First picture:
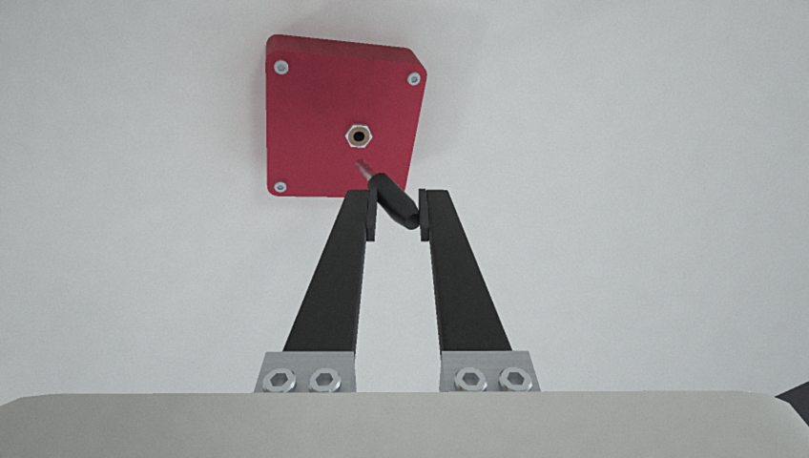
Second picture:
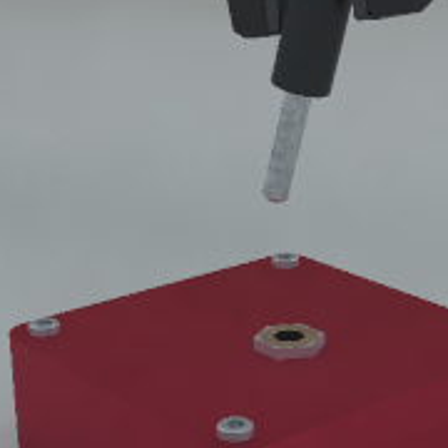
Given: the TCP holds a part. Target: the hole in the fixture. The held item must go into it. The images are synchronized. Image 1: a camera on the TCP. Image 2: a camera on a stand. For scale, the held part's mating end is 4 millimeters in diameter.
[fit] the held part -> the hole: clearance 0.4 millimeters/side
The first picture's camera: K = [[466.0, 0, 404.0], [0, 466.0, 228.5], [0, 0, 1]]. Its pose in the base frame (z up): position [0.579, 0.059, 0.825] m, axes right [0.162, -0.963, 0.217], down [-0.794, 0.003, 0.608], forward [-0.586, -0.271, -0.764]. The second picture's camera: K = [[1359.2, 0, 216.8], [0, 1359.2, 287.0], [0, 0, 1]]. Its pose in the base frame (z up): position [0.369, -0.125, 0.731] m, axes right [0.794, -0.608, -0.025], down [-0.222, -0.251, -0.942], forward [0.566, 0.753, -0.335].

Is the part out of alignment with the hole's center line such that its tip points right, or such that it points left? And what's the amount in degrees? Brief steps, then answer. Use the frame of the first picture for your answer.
Tip at [359, 163]
30 mm back along its center line: [394, 200]
If it were straight, that would be at [372, 209]
The difference has a component of 23.1 px right
At about 3.09 px/mm, that's 23.1 / 3.09 = 7.5 mm
Its tail end leans asin(7.5 / 30) = 14° that way, so its tip points left
Answer: left, 14 degrees
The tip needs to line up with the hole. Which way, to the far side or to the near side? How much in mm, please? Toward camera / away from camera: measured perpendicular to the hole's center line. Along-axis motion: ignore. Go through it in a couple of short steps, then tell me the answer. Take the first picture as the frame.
The first picture: tip at [359, 163], hole at [359, 136]
The second picture: tip at [274, 198], hole at [289, 336]
Let g be the gap along the axis, d the offset away from the first picture's camera, and s the offset to the right in the first picture
s ≈ -2.8 mm
In the first picture it looks 9.3 mm out along the axis: 0.47 g + 0.88 d + 0.01 s = 9.3
In the second picture it looks 20.7 mm out along the axis: 0.93 g - 0.32 d - 0.18 s = 20.7
Solving: g = 21.4 mm, d = -0.8 mm
Answer: far side, 0.8 mm
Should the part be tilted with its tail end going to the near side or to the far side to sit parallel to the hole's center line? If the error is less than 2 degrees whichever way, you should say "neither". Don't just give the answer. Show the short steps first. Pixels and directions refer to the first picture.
Tip at [359, 163]
30 mm back along its center line: [394, 200]
If it were straight, that would be at [372, 209]
The difference has a component of 0.6 px to the near side
At about 2.49 px/mm, that's 0.6 / 2.49 = 0.2 mm
Its tail end leans asin(0.2 / 30) = 0° that way
Answer: neither
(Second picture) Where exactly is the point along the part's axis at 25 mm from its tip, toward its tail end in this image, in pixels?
[311, 40]
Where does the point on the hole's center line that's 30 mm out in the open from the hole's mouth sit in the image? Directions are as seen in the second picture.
[287, 146]
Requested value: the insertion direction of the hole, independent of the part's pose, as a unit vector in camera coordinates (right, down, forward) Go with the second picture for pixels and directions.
[0.03, 0.94, 0.33]
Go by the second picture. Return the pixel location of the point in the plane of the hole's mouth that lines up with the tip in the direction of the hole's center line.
[276, 331]
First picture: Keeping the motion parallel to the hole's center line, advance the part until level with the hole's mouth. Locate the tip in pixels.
[352, 136]
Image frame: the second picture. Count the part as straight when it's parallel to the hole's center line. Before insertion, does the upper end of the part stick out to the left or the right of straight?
right
